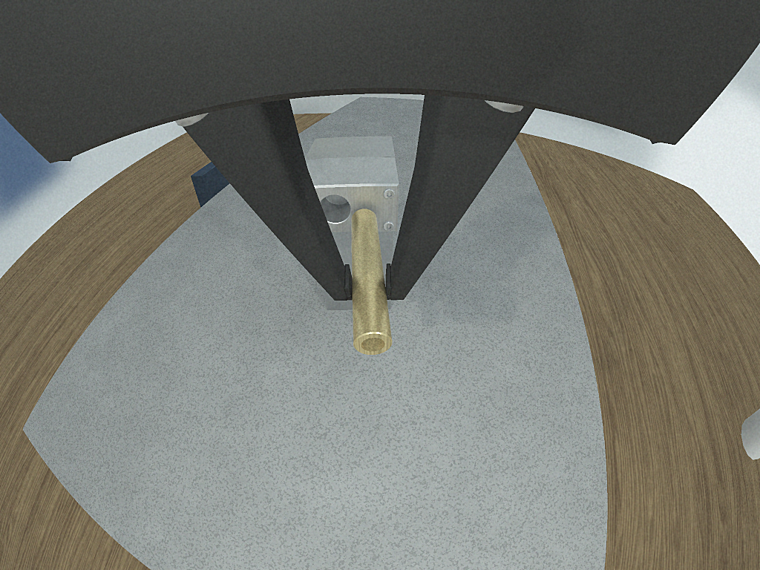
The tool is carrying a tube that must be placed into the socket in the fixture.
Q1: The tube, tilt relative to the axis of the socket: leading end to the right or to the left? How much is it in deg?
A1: Left, 3°
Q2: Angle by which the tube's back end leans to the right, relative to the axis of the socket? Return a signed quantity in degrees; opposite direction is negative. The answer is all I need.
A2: 3
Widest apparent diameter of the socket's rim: 32 px
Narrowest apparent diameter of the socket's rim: 27 px
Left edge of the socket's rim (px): (318, 208)
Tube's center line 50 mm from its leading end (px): (368, 278)
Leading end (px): (364, 219)
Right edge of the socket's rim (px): (350, 211)
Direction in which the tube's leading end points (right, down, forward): [-0.08, -0.69, 0.72]
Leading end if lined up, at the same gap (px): (333, 213)
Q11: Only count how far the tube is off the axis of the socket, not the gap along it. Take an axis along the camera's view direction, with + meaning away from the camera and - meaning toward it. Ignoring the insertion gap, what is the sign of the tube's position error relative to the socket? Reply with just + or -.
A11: +
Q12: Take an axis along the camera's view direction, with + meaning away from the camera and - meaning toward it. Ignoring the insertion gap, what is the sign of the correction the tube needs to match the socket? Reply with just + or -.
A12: -
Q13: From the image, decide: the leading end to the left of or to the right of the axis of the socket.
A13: Right
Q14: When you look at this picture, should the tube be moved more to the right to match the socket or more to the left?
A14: left
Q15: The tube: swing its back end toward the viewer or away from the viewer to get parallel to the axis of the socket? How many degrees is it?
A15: Away, 1°
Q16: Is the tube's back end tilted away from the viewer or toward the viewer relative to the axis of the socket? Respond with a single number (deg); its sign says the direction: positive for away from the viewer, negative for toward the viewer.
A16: -1
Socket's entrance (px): (334, 209)
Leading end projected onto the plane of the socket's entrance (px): (364, 215)
